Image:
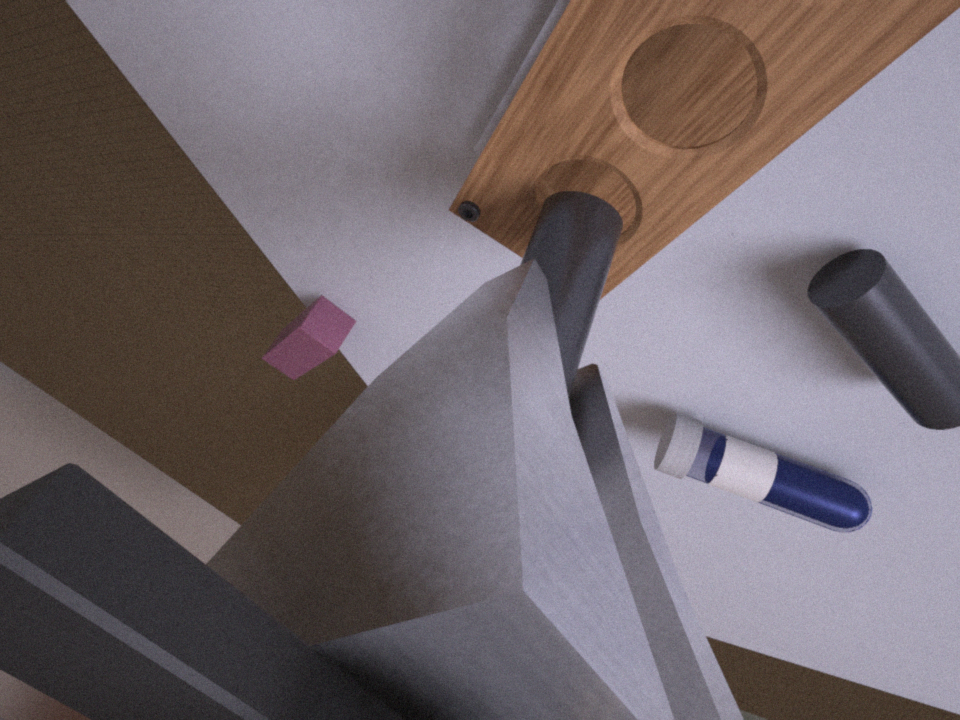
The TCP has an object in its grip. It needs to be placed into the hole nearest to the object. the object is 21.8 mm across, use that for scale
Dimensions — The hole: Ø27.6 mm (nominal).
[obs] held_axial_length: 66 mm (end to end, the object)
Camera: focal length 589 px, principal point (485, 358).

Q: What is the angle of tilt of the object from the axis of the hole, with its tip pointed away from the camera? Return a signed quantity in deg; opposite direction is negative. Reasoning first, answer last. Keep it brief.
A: Tip at (581, 218)
20 mm back along its center line: (559, 282)
If it were straight, that would be at (558, 271)
The difference has a component of 12.0 px further from the camera
At about 2.66 px/mm, that's 12.0 / 2.66 = 4.5 mm
Its tail end leans asin(4.5 / 20) = 13° that way, so its tip points nearer to the camera
Answer: -13
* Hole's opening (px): (583, 206)
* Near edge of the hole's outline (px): (600, 166)
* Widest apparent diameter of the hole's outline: 103 px
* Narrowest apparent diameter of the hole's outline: 80 px
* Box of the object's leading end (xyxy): [542, 190, 622, 242]
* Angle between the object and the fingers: 37°
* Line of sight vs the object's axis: 57°
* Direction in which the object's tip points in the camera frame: [0.33, -0.89, 0.31]
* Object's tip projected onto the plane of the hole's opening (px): (586, 207)
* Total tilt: 14°
